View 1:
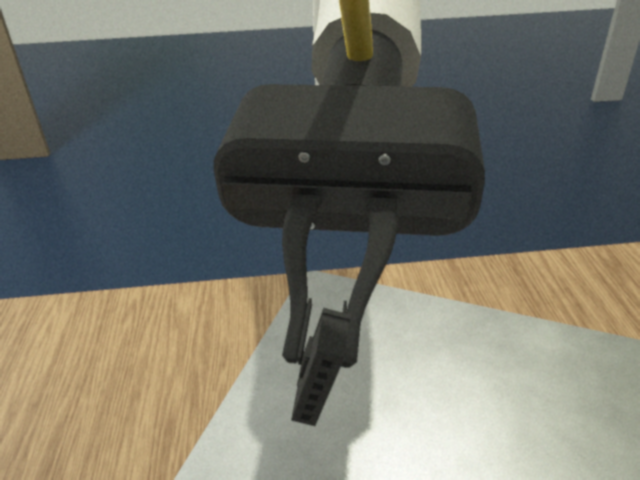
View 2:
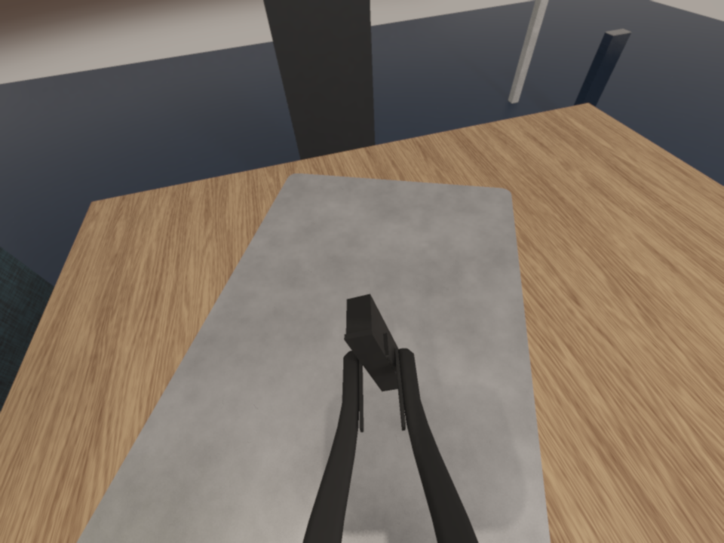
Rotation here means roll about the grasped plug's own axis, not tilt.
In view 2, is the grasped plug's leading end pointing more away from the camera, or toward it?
away
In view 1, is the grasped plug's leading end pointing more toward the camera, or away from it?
toward
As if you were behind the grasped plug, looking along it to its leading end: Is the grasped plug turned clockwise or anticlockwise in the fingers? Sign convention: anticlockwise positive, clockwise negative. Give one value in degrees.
15
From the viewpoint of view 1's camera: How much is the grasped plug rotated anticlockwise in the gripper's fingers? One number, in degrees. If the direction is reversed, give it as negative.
-15
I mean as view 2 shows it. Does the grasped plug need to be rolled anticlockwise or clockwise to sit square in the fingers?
clockwise
